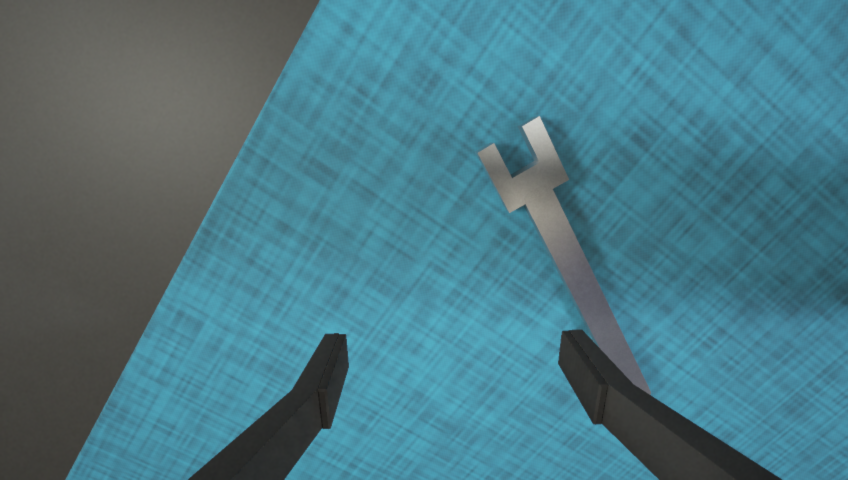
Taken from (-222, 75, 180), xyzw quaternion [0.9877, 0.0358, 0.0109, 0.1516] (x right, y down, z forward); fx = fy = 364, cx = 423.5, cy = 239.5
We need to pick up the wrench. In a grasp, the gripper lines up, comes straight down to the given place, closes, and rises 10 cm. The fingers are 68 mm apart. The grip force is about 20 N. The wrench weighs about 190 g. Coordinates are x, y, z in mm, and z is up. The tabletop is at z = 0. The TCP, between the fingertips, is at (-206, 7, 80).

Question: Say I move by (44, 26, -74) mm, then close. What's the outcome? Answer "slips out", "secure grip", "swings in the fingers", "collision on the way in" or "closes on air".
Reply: secure grip

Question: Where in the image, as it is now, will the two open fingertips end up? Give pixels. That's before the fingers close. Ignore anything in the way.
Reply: (464, 223) and (600, 221)

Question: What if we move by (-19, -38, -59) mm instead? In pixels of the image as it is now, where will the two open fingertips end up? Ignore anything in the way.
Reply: (331, 343) and (465, 341)

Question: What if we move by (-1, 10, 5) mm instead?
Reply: (342, 330) and (568, 326)

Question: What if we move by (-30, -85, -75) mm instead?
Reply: (318, 396) and (435, 394)

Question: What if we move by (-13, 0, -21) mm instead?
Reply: (322, 315) and (504, 313)
